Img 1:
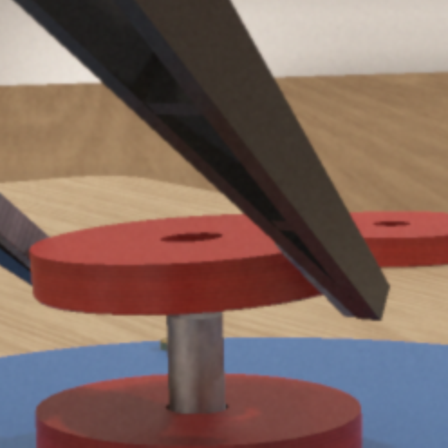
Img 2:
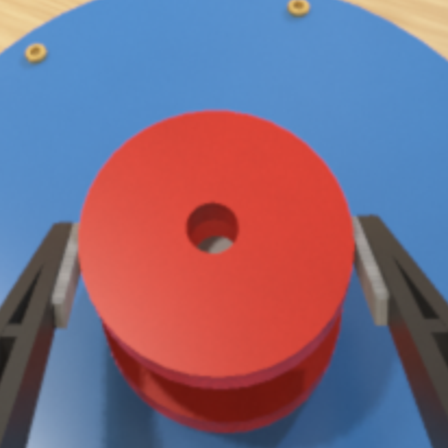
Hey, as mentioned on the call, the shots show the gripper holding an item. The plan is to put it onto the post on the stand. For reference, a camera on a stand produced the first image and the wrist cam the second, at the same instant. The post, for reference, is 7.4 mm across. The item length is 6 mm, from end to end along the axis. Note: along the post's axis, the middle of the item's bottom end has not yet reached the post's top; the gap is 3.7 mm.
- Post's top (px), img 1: (194, 314)
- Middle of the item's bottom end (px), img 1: (194, 285)
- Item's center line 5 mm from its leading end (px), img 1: (192, 247)
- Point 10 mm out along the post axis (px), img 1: (192, 238)
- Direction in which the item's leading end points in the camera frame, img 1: [0.08, 1.00, 0.04]
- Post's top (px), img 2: (216, 257)
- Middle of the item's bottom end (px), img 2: (214, 244)
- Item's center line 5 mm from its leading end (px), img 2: (212, 231)
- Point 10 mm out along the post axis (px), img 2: (215, 230)
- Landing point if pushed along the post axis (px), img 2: (215, 254)
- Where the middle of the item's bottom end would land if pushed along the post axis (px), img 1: (195, 313)
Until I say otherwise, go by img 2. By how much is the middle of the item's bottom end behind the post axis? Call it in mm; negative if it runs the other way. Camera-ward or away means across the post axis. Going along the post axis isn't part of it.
+0.6
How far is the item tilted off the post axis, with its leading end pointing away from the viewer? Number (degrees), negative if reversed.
+1
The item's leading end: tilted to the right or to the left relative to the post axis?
Right
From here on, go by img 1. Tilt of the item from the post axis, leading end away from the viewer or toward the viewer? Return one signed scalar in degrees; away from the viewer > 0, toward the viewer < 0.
0
